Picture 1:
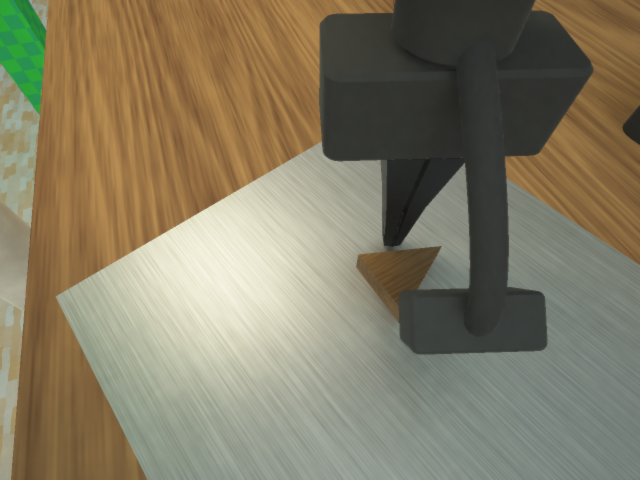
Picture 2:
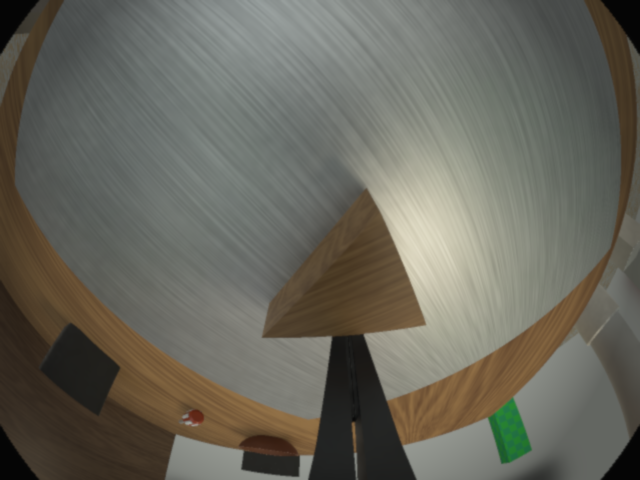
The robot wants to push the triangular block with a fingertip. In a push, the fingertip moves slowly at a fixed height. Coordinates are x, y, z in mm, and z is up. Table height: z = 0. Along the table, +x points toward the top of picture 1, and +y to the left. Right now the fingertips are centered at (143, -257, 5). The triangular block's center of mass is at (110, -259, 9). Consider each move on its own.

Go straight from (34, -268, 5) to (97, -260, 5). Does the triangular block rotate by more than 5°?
Yes

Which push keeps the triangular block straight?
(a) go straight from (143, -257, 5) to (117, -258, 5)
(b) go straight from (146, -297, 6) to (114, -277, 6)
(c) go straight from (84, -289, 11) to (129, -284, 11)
(a)

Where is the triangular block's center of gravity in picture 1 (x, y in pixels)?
(399, 275)
